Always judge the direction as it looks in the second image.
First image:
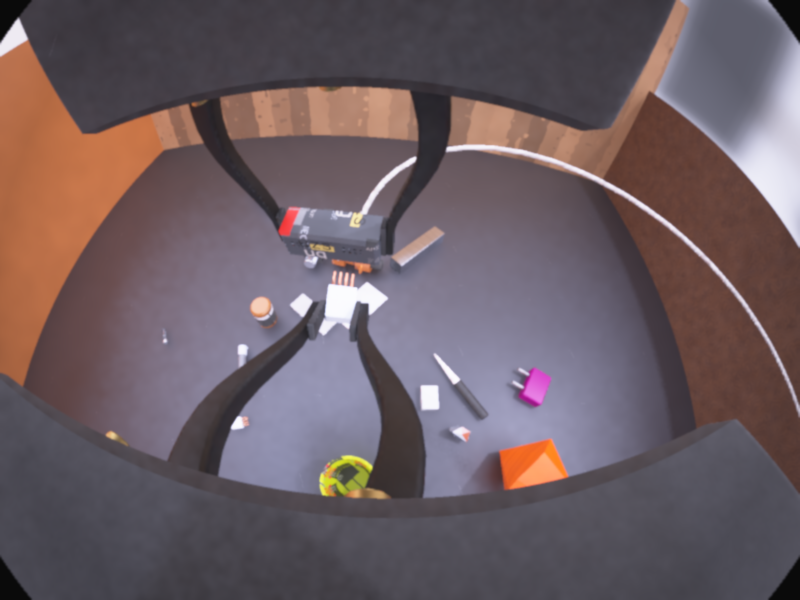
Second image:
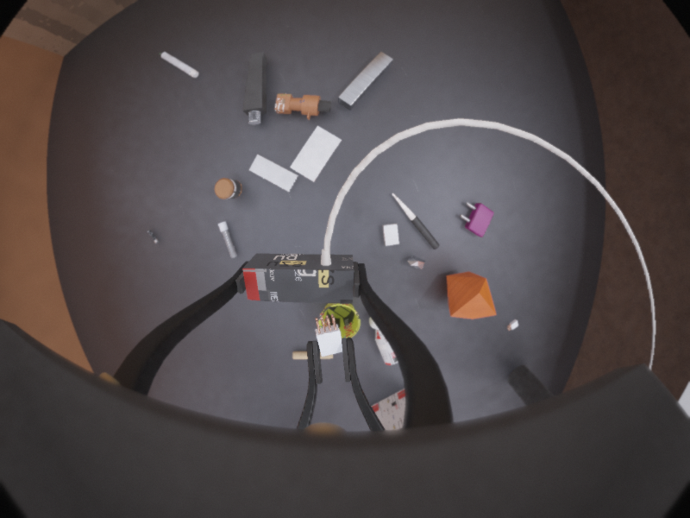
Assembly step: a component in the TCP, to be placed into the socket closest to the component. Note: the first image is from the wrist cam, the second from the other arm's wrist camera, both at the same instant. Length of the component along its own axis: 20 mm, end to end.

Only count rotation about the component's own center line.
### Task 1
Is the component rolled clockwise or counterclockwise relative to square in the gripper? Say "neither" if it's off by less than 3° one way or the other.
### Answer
Counterclockwise
